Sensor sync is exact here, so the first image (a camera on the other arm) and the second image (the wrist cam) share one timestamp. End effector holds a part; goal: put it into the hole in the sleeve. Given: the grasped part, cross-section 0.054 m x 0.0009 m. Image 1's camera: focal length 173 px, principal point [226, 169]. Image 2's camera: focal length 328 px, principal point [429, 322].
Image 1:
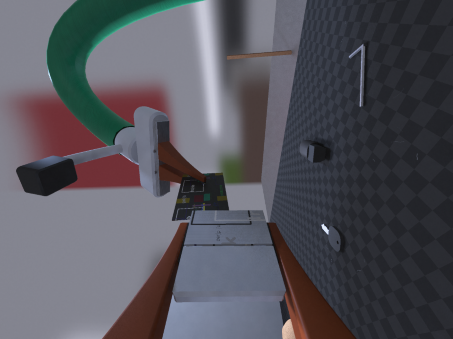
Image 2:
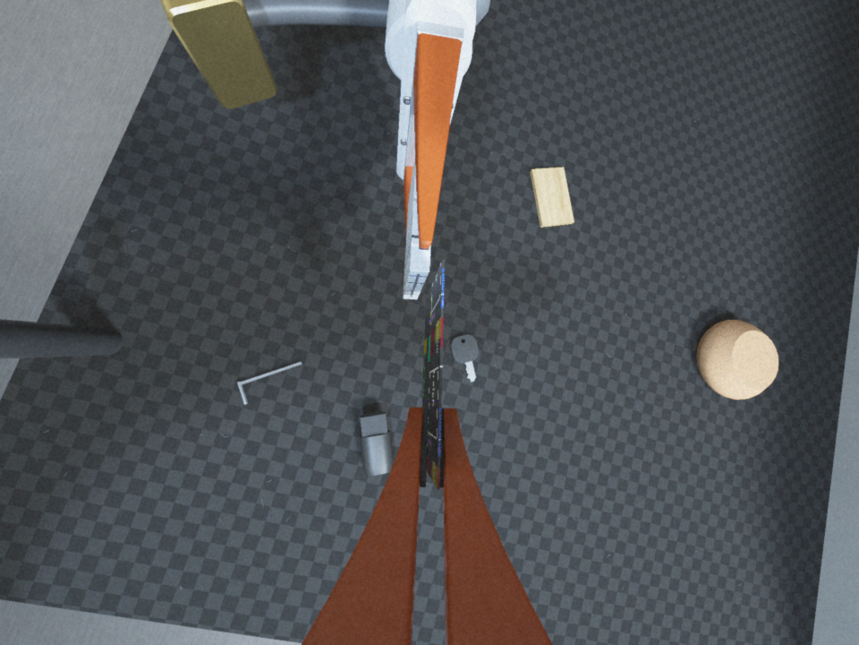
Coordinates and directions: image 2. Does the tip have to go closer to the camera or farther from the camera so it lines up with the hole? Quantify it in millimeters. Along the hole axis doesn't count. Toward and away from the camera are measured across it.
Farther, 23.4 mm
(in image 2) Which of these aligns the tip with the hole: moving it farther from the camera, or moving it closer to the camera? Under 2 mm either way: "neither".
Farther
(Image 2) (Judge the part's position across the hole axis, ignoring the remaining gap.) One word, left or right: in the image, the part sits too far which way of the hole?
right
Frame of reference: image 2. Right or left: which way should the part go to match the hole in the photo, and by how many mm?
Left, 10.1 mm
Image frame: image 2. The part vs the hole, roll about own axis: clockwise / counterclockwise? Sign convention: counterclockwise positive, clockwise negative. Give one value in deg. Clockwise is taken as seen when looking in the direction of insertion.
0
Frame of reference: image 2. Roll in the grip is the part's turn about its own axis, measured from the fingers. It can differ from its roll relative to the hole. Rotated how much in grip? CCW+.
-8°
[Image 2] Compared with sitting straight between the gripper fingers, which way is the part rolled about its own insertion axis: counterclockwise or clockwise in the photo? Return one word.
clockwise
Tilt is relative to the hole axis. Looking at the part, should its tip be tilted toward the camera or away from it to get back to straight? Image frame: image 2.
toward
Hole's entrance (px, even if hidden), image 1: [227, 214]
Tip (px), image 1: [201, 218]
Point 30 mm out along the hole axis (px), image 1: [227, 194]
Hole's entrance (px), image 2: [414, 287]
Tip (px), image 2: [433, 282]
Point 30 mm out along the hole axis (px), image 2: [411, 341]
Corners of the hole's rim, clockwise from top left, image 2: [417, 274], [420, 274], [411, 297], [409, 297]
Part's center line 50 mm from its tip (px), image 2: [430, 386]
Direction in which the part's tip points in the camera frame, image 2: [0.03, -0.97, 0.23]
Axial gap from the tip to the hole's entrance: 2.6 mm
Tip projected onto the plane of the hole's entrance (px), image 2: [433, 276]
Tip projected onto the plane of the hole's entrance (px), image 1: [201, 220]
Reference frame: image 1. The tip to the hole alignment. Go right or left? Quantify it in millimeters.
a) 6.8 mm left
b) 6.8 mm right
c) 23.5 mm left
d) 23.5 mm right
d
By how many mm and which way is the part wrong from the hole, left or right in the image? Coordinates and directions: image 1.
23.5 mm left
